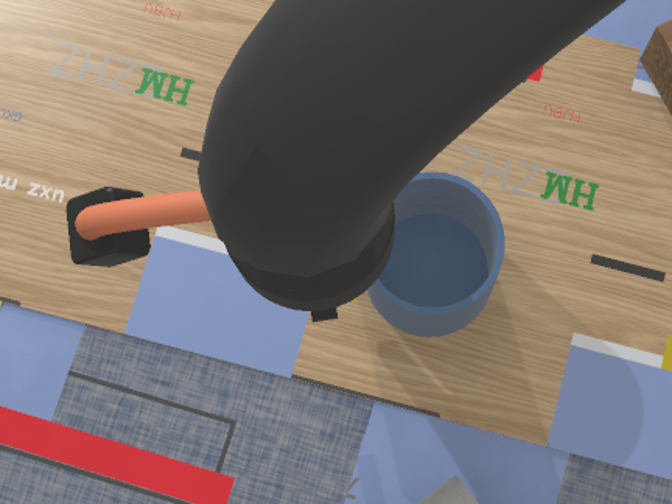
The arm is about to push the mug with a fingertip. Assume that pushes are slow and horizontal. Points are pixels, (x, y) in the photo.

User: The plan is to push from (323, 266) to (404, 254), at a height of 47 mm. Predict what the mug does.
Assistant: It slides along with almost no turn.
